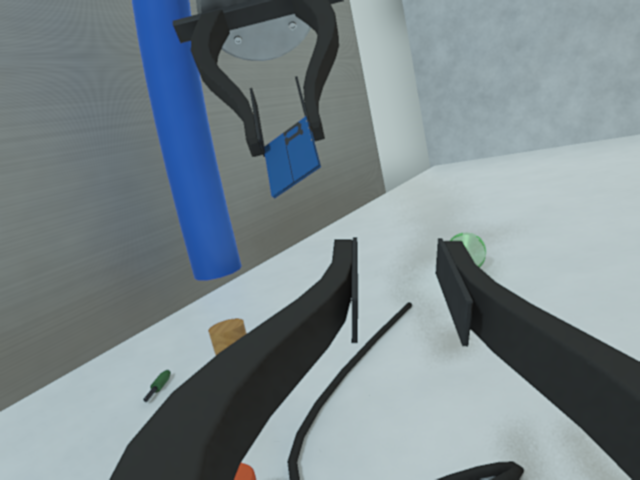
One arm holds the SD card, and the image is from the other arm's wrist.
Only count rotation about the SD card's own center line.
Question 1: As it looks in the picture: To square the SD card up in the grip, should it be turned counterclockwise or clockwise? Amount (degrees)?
clockwise, 26 degrees
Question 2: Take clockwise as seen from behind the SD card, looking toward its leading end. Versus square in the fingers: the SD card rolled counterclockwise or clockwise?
clockwise
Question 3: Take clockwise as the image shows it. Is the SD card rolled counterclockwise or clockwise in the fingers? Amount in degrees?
counterclockwise, 26 degrees
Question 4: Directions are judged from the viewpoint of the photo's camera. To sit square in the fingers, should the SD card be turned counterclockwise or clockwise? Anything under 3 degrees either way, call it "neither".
clockwise
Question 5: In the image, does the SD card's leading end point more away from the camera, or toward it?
toward
